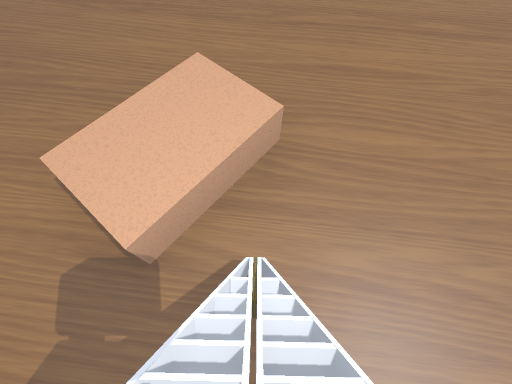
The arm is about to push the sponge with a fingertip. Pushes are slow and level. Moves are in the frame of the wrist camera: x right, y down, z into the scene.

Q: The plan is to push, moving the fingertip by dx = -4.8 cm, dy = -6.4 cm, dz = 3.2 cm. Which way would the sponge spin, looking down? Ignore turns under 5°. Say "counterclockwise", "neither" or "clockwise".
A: neither
